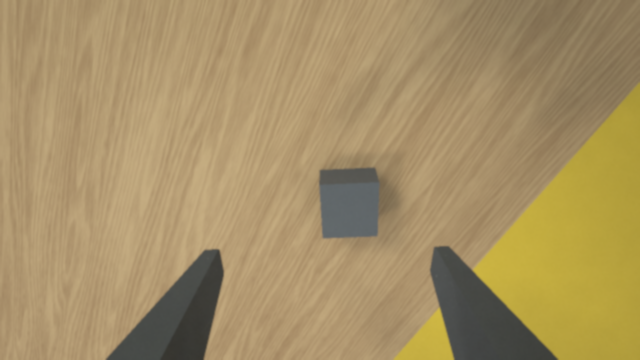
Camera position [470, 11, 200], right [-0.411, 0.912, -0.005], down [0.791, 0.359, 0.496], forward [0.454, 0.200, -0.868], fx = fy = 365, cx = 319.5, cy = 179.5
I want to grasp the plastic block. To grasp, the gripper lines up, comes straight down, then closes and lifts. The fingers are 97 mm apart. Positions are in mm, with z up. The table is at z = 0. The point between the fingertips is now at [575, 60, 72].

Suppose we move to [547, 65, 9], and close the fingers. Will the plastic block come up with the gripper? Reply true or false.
false

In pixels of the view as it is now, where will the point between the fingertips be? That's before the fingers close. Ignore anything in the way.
[352, 155]
